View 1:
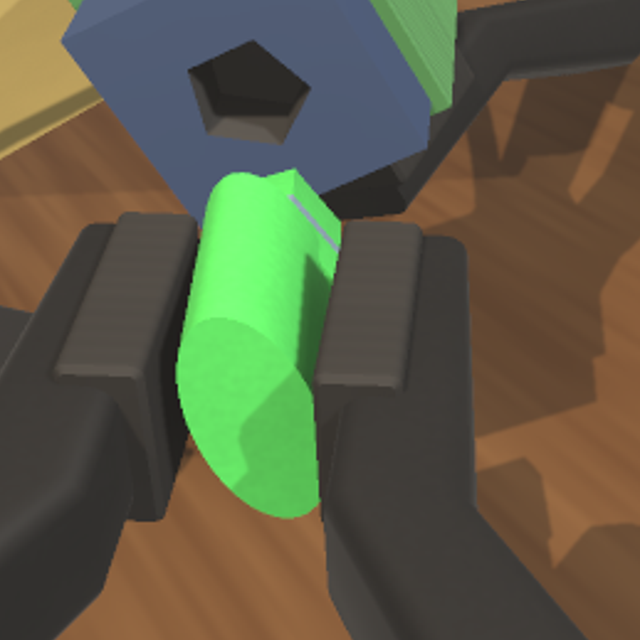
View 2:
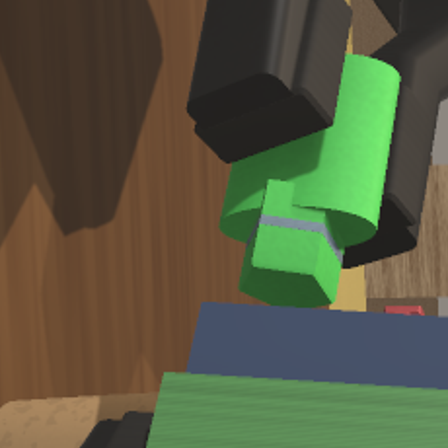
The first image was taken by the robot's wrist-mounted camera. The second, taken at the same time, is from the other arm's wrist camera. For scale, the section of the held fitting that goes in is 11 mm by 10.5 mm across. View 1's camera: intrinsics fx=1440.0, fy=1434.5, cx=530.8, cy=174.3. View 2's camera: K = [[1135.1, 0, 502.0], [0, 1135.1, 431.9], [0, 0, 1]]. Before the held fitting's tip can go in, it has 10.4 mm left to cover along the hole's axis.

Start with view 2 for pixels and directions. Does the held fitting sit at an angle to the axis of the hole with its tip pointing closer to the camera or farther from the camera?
farther
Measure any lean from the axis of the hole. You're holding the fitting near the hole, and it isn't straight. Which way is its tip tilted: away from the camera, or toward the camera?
away
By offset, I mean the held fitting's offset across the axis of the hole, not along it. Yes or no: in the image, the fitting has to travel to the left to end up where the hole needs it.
No
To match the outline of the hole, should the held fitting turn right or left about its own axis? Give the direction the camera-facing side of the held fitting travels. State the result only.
right
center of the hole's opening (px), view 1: (248, 96)
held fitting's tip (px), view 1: (276, 220)
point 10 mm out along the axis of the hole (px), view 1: (231, 152)
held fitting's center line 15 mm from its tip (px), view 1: (266, 312)
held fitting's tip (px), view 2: (285, 290)
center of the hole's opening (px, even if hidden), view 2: (342, 373)
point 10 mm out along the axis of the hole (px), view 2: (353, 296)
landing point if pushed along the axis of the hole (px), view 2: (270, 369)
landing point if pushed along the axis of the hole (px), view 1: (290, 159)
